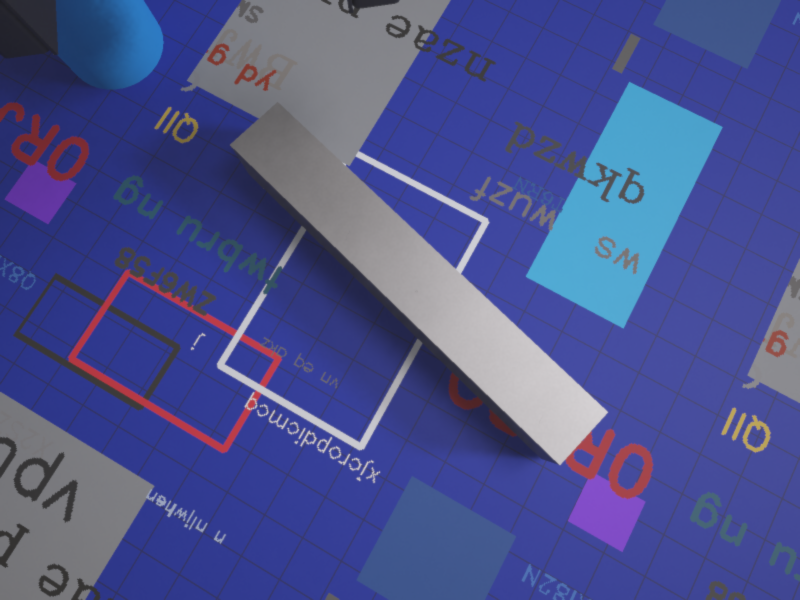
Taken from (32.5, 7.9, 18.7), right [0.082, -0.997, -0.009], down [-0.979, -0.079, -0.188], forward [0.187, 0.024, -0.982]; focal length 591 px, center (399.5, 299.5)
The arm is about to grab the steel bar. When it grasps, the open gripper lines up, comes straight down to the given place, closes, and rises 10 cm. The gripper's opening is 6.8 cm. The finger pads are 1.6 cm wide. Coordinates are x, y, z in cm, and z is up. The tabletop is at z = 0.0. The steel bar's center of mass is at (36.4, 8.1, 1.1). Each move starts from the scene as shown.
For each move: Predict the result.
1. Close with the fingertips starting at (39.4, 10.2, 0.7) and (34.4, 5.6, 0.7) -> A finger hits the steel bar on the way in.
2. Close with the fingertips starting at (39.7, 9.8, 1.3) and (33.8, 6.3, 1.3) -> A finger hits the steel bar on the way in.
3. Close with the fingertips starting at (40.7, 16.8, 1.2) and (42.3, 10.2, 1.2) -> A finger catches its edge, and pushes it aside.
